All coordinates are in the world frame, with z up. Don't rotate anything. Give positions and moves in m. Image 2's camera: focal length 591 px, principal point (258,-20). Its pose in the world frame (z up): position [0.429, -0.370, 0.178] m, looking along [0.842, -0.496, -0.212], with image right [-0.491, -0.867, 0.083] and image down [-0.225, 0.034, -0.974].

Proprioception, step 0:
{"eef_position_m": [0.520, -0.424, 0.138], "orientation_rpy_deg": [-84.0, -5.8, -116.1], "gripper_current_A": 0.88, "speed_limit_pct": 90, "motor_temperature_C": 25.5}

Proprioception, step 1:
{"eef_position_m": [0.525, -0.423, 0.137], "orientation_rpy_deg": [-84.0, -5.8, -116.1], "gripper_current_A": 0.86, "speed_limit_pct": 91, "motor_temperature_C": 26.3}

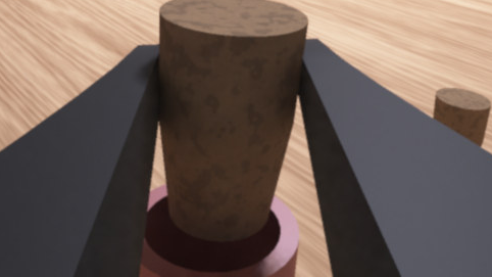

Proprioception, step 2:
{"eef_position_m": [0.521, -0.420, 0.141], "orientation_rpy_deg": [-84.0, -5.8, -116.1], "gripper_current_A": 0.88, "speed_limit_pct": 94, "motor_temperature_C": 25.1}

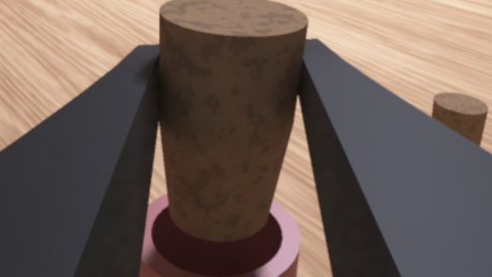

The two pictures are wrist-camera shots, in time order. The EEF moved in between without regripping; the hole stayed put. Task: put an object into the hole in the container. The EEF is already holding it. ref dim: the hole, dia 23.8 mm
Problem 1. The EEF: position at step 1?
[0.525, -0.423, 0.137]
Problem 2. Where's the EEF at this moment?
[0.521, -0.420, 0.141]
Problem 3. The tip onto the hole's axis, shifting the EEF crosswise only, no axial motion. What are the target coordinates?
[0.521, -0.420, 0.141]
